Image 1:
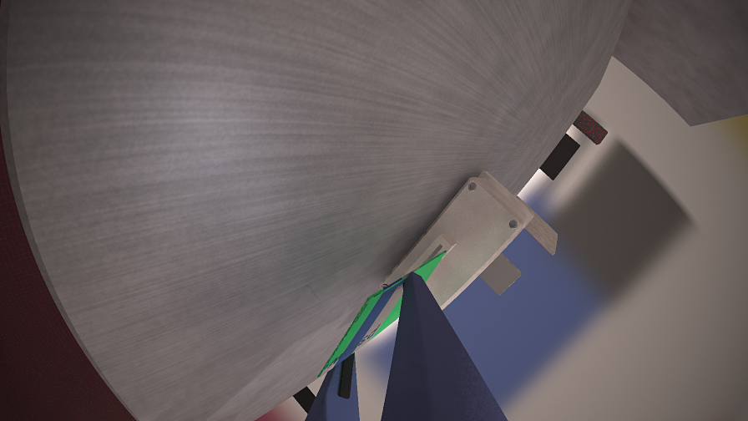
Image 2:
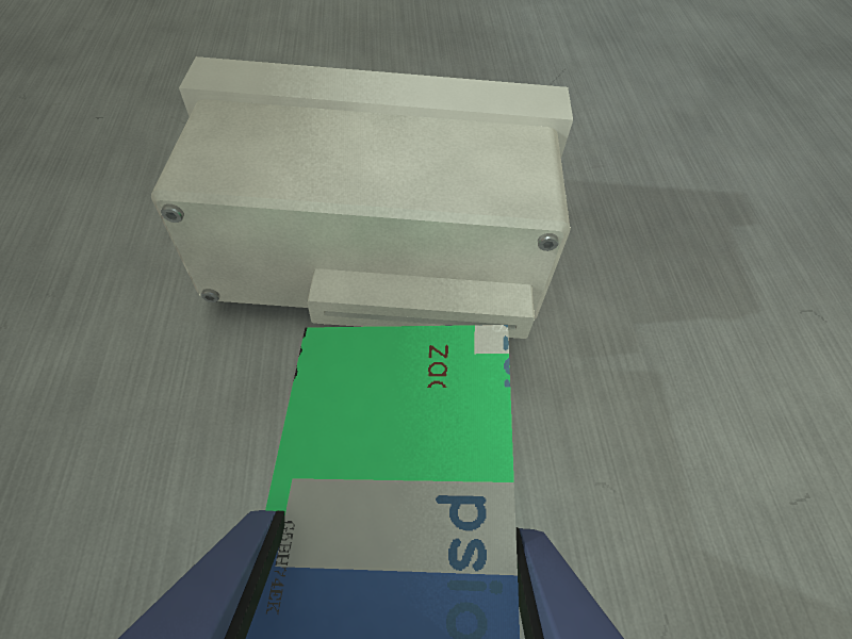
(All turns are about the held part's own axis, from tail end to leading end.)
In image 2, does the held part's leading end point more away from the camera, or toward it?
Away
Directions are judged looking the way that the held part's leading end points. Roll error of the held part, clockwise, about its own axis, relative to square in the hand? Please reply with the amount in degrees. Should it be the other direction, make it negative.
-10
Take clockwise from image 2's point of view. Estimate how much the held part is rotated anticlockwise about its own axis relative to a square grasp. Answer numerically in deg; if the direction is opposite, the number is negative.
+10
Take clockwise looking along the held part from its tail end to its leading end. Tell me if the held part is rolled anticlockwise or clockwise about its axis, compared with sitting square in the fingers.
Anticlockwise
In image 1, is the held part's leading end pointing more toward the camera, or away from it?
Away
